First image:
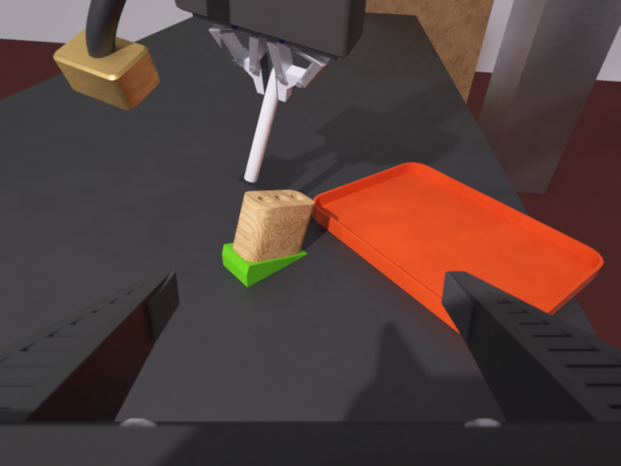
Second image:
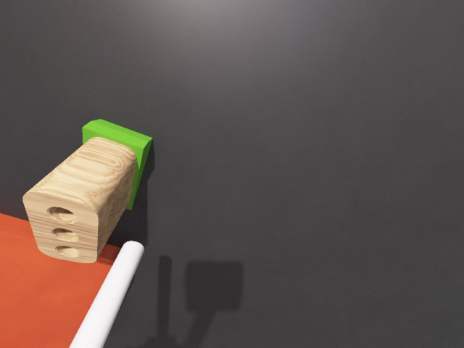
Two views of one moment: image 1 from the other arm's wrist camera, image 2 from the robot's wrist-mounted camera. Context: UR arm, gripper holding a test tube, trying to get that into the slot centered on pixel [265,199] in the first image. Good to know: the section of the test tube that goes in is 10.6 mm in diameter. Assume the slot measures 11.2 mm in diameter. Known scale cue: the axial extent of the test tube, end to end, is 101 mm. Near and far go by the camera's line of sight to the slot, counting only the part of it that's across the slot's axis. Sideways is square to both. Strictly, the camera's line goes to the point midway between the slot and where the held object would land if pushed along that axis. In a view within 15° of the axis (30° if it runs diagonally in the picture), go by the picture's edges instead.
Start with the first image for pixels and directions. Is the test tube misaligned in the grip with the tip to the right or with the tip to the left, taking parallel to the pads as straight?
Left
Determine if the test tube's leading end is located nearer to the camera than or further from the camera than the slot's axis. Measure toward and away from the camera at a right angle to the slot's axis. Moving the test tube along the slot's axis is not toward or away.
Further
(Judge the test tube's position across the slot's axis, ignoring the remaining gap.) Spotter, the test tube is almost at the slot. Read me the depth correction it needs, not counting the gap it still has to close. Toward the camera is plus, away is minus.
+31.8 mm
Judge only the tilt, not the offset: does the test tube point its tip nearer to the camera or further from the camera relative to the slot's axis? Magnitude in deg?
1° further
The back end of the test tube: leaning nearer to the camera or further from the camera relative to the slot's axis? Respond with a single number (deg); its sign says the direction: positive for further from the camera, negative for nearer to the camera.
-1
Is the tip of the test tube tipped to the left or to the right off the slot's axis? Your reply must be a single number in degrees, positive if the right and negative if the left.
-2
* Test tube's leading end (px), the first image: x=250, y=179
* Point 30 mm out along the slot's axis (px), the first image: x=274, y=161
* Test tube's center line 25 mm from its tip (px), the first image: x=257, y=151
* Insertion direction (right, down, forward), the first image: [-0.27, 0.88, 0.39]
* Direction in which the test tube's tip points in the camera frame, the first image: [-0.30, 0.86, 0.41]
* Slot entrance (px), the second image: x=62, y=215
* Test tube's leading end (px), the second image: x=134, y=246
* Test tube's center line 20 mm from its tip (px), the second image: x=115, y=287
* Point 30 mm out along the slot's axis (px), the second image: x=1, y=286
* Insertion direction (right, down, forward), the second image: [0.00, -0.63, 0.78]
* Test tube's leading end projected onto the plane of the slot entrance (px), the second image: x=135, y=243
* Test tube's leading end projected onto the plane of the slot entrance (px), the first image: x=249, y=181
